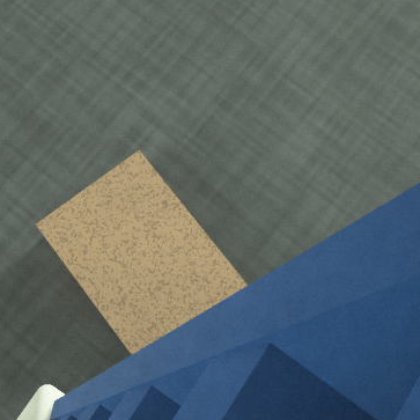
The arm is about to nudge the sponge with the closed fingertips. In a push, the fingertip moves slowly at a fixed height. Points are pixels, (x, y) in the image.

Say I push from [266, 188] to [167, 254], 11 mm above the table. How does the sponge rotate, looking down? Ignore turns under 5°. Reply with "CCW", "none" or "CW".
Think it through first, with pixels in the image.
In the image, it goes mostly left.
The center of mass is at [147, 268].
The push's line passes through the center of mass.
Pushing left, through the center of mass, slides it with almost no turn.
Answer: none
